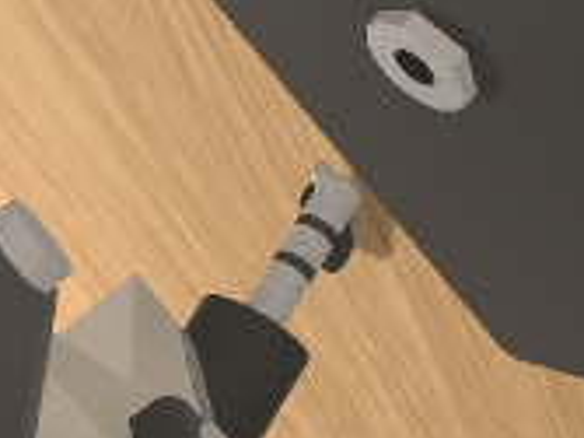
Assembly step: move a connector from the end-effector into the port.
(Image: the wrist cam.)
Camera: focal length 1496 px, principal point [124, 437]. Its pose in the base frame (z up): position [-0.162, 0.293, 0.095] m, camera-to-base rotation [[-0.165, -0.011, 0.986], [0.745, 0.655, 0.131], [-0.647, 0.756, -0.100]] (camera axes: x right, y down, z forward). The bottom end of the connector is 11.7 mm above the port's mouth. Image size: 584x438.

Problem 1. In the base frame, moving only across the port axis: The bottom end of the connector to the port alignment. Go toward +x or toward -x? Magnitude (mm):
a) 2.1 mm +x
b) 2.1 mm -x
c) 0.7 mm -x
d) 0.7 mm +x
a
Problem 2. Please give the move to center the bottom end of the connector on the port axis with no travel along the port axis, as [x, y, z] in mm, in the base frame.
[2.1, -1.5, 0.0]
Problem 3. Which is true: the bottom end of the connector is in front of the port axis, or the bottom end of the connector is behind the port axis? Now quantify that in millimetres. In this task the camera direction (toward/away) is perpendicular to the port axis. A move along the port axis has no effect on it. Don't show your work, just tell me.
in front, 1.9 mm
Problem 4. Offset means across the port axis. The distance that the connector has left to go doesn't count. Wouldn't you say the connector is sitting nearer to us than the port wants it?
Yes
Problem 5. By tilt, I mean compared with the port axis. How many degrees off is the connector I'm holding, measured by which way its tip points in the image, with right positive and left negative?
-9°
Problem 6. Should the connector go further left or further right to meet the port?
left
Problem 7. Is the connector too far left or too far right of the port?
right
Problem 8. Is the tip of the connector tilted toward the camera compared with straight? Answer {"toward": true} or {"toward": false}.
{"toward": false}
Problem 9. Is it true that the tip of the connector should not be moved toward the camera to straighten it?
No
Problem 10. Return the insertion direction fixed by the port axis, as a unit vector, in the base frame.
[0.00, 0.00, -1.00]
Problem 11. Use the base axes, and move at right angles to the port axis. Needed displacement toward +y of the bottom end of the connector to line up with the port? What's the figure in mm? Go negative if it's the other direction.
-1.5
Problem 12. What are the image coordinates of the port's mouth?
[414, 67]
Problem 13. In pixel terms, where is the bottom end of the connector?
[345, 183]
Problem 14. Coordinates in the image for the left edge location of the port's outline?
[395, 50]
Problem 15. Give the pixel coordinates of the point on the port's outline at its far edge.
[408, 75]
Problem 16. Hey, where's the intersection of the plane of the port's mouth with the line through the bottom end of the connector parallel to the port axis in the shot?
[437, 74]
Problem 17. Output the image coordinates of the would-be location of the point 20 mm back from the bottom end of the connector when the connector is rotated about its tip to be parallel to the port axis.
[182, 373]
